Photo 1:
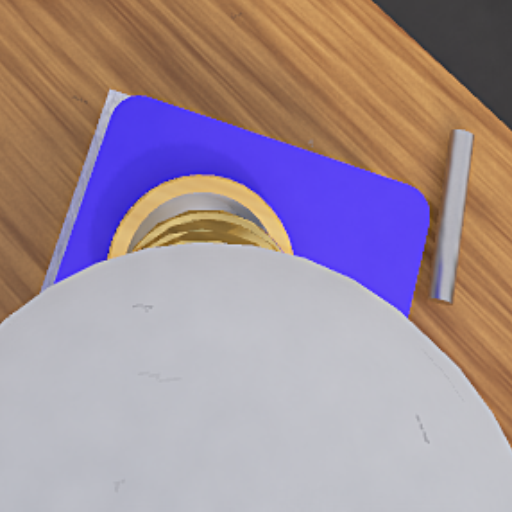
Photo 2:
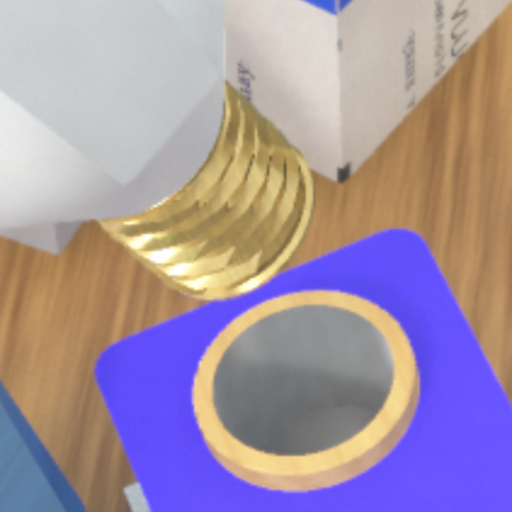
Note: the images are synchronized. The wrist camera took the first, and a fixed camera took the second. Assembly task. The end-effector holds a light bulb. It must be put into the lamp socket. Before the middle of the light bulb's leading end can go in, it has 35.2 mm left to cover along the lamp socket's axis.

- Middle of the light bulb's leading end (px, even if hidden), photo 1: (207, 298)
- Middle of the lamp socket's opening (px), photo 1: (201, 274)
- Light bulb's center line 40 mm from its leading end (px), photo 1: (207, 472)
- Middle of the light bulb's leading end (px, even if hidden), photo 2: (237, 221)
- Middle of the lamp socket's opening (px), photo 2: (302, 379)
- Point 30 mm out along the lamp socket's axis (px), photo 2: (260, 251)
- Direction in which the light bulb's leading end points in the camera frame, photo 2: [0.44, 0.42, 0.79]
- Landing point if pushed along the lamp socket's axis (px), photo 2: (288, 372)
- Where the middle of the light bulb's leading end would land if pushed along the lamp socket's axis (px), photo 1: (187, 279)

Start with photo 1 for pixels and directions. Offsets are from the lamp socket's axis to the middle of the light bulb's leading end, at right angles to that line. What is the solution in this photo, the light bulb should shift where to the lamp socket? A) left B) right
B

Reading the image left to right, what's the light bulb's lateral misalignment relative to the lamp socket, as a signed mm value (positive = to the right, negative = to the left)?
-2.4 mm

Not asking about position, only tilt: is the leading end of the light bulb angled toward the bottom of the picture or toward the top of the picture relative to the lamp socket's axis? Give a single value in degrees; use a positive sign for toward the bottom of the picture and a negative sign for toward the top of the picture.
-18.4

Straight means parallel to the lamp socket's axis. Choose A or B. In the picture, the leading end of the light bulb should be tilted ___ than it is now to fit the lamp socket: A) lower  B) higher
A

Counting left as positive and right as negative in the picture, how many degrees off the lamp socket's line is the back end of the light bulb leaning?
5.3°

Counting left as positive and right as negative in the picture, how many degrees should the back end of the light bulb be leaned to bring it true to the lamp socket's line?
-5.3°

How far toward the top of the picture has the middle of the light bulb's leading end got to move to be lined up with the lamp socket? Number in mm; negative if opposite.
0.8

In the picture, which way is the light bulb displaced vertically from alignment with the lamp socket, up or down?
Down
